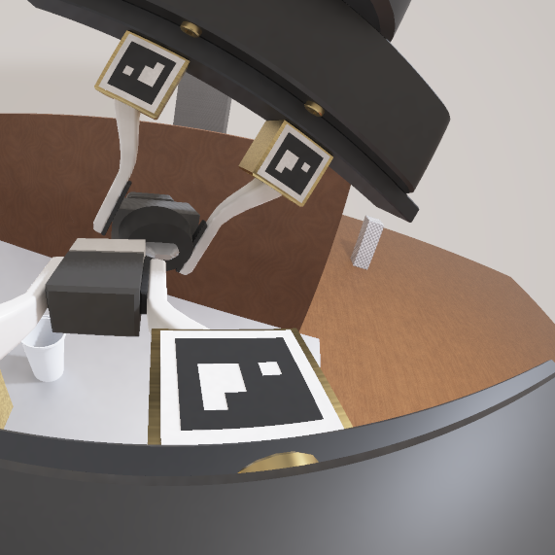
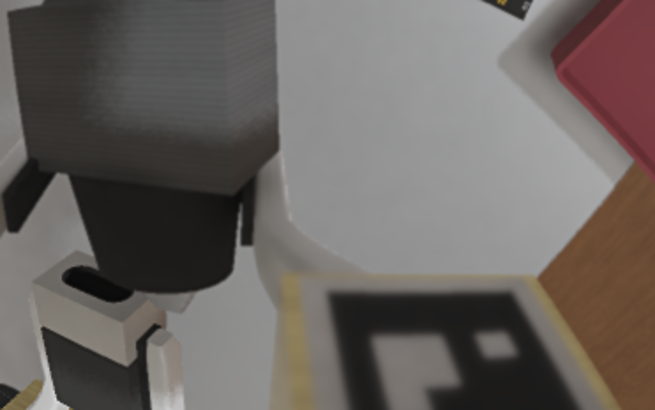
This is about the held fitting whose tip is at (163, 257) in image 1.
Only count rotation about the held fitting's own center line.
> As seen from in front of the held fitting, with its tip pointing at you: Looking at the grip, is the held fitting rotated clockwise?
no

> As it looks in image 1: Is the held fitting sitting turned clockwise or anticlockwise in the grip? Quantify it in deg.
anticlockwise, 22°

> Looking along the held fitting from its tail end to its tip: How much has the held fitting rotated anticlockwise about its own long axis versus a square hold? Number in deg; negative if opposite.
-22

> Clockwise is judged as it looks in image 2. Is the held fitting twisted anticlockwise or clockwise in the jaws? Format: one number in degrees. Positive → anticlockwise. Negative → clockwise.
-22
